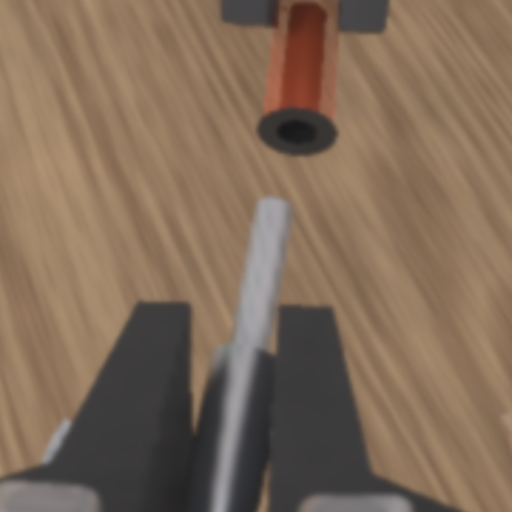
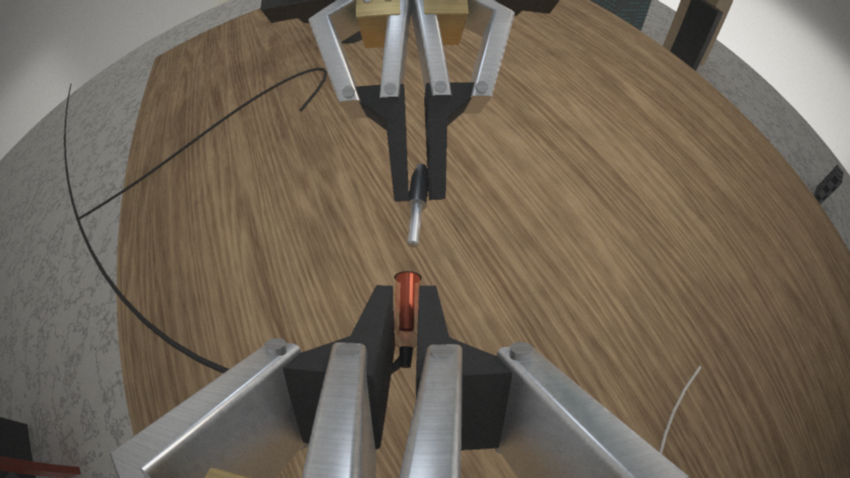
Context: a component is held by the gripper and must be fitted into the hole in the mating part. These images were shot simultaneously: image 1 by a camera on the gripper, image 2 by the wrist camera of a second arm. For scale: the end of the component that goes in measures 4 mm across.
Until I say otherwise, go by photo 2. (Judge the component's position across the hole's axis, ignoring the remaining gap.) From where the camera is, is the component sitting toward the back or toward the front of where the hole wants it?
front
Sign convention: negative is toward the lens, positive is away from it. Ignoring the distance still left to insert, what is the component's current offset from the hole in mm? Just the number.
-3
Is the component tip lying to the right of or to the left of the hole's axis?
Right
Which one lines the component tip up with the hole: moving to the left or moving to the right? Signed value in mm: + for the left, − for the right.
1
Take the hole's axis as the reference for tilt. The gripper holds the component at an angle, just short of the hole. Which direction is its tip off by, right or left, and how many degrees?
Left, 4 degrees
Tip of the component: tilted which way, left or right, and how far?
4° to the left
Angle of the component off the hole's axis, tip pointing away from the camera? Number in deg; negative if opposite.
-1
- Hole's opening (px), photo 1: (297, 132)
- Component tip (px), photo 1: (275, 203)
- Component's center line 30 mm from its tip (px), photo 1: (225, 478)
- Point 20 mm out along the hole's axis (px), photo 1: (282, 290)
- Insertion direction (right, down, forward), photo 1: [0.08, -0.80, 0.59]
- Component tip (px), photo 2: (412, 245)
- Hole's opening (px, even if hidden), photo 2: (407, 277)
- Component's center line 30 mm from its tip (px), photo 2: (419, 182)
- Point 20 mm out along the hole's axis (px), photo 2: (409, 228)
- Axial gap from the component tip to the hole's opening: 11 mm
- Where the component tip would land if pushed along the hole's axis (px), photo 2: (412, 274)
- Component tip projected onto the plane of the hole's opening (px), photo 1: (284, 118)
